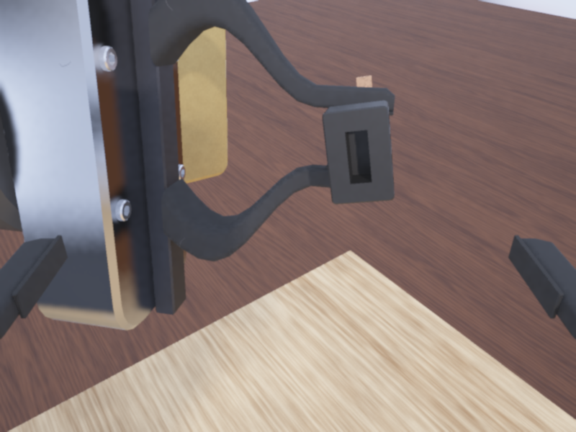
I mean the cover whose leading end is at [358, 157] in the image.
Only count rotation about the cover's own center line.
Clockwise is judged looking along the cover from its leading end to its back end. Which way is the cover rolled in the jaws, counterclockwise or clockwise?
Counterclockwise
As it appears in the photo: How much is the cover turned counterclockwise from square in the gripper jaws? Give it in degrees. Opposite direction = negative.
9.8
